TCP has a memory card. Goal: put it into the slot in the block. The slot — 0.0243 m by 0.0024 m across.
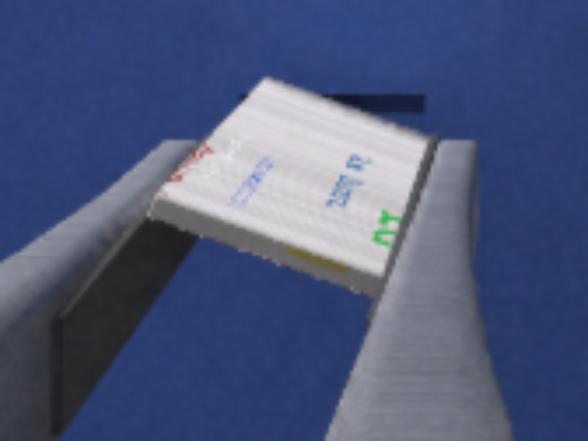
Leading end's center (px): (354, 117)
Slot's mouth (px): (332, 103)
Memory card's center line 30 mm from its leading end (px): (283, 239)
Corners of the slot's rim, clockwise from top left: (239, 94), (426, 93), (425, 113), (239, 113)
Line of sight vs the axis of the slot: 26 degrees
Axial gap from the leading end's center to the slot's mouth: 4.4 mm
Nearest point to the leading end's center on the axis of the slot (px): (322, 117)
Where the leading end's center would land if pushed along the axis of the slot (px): (362, 103)
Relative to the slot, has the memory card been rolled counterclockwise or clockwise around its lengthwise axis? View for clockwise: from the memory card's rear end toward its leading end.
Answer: Clockwise
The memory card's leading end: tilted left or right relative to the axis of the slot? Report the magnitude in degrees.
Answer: Left, 2 degrees
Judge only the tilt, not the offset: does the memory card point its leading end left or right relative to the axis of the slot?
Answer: Left
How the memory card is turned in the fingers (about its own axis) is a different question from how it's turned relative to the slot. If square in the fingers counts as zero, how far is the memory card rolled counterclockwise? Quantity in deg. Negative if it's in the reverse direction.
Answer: -20
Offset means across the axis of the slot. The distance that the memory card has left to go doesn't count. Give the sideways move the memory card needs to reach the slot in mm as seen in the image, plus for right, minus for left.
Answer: -3.9 mm
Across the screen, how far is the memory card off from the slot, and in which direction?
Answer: 3.9 mm to the right
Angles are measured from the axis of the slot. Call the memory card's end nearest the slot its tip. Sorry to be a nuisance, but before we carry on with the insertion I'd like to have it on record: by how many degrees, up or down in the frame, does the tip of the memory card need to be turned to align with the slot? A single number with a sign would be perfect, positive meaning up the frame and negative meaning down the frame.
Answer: +2°
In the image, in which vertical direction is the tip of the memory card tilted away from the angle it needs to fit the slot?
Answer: Down
